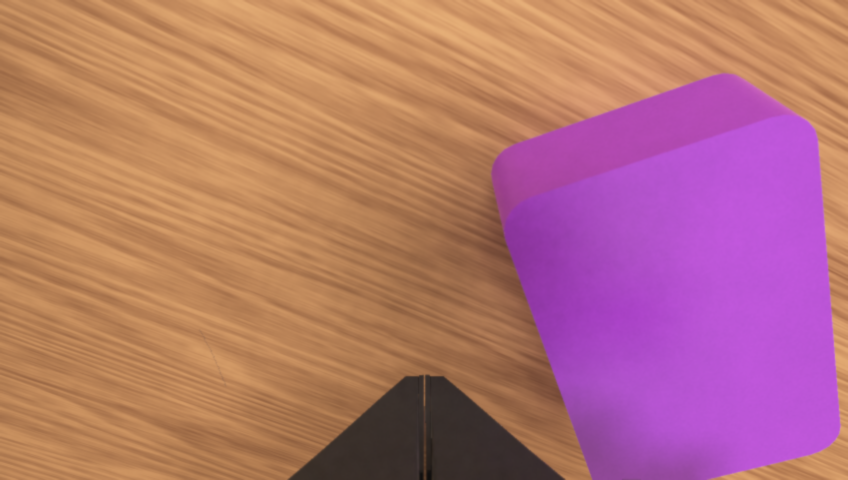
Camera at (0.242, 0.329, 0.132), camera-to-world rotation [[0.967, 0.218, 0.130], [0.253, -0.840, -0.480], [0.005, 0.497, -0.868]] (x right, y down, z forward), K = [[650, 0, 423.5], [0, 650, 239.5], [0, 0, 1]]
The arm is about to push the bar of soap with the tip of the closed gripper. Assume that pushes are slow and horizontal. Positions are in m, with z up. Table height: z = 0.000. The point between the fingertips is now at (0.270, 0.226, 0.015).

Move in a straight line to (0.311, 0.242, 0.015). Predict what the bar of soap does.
It slides, and turns counterclockwise by about 20° (seen from above).

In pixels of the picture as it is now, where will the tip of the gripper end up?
(612, 368)
